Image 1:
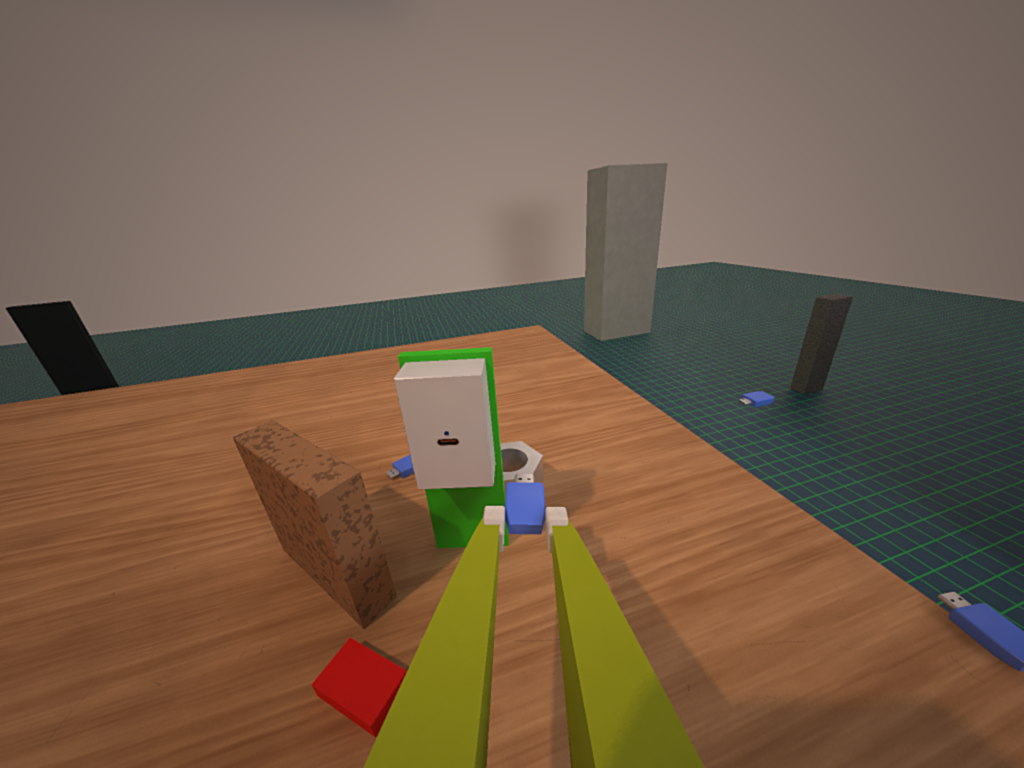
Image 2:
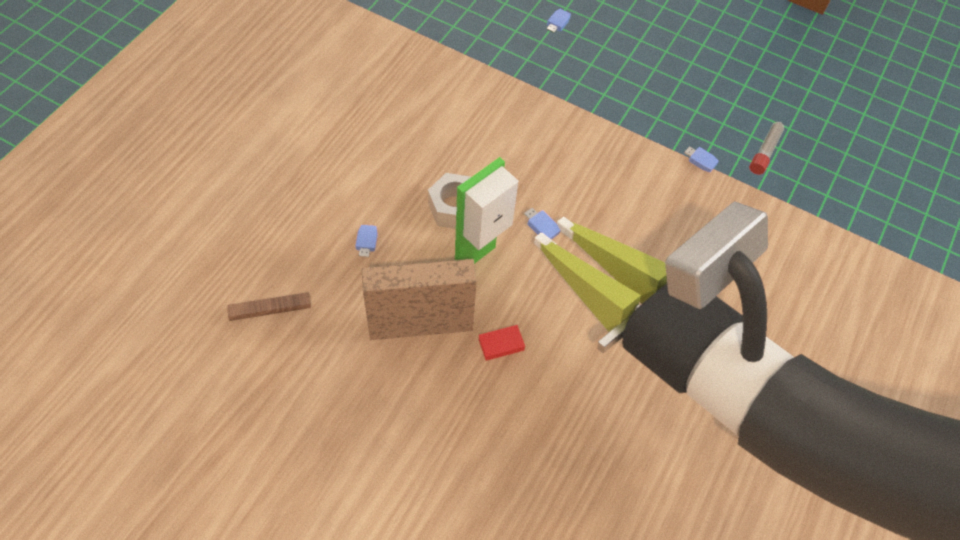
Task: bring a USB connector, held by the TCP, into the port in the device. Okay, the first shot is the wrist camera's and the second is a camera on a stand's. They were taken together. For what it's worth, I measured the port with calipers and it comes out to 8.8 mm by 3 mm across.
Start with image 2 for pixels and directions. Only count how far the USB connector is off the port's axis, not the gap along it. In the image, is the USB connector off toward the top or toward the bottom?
Top
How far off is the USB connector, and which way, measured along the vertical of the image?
18.8 mm toward the top
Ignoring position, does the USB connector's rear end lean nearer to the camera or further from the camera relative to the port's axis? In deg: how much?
3° further
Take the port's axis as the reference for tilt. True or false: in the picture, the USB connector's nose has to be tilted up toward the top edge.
False
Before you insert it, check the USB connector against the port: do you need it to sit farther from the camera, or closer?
Closer
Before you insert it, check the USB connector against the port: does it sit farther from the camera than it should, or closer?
Farther
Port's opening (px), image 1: [448, 442]
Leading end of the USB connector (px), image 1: [524, 475]
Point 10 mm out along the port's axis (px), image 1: [443, 456]
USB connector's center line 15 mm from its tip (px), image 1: [524, 502]
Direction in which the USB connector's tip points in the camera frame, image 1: [0.02, -0.49, 0.87]
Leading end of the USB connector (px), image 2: [528, 210]
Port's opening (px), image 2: [498, 218]
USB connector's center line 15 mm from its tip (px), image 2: [542, 224]
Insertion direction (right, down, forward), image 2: [-0.67, -0.65, 0.35]
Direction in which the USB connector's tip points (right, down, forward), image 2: [-0.66, -0.69, 0.29]
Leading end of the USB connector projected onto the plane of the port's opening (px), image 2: [527, 209]
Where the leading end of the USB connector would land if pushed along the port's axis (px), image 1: [524, 473]
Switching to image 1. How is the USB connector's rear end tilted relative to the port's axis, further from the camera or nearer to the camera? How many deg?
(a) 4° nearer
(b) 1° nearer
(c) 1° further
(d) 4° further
d
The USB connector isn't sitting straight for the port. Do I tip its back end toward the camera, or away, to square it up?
Toward
